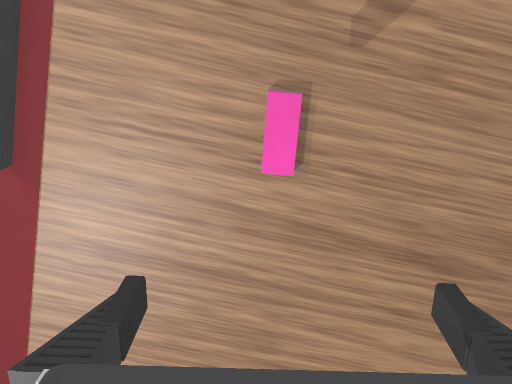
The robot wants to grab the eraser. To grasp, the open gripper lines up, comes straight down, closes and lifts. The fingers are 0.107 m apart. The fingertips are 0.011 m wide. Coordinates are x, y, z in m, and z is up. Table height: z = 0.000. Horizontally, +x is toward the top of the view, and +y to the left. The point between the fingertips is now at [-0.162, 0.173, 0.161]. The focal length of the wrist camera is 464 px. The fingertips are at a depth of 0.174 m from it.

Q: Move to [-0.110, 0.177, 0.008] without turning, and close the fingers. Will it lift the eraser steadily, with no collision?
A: Yes

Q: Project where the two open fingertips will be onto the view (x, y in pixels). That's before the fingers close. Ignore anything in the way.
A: [193, 98] and [357, 101]

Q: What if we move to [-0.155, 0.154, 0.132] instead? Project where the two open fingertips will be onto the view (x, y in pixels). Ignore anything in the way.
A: [205, 243] and [456, 249]

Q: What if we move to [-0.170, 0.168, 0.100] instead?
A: [187, 243] and [399, 248]

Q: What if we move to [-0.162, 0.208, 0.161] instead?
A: [55, 291] and [338, 298]

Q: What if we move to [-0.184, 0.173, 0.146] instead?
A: [160, 318] and [415, 325]

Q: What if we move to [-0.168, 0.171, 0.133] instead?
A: [166, 270] and [413, 276]

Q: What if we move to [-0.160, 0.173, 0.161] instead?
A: [146, 286] and [433, 293]
